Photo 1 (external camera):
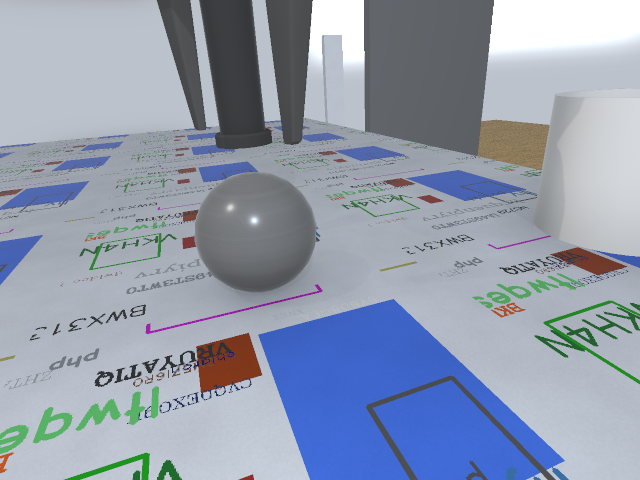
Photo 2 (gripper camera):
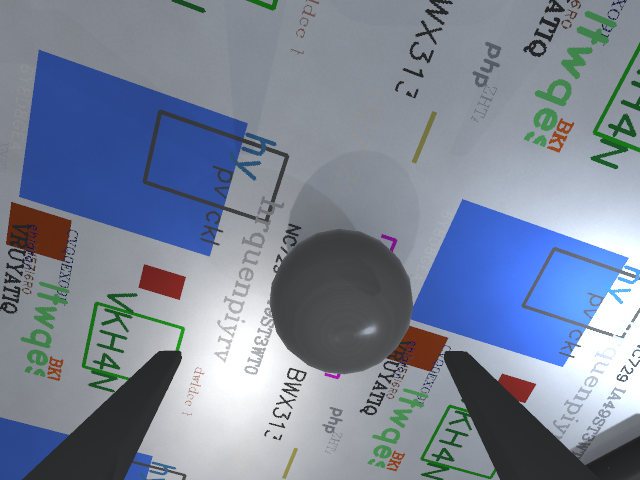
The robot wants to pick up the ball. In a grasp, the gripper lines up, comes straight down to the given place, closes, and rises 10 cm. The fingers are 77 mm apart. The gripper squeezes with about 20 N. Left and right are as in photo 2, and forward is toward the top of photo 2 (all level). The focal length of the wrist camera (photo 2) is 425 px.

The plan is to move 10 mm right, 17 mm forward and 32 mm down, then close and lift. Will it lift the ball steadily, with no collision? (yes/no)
no

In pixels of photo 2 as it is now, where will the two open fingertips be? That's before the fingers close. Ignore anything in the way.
(231, 262) and (448, 263)

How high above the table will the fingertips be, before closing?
37 mm
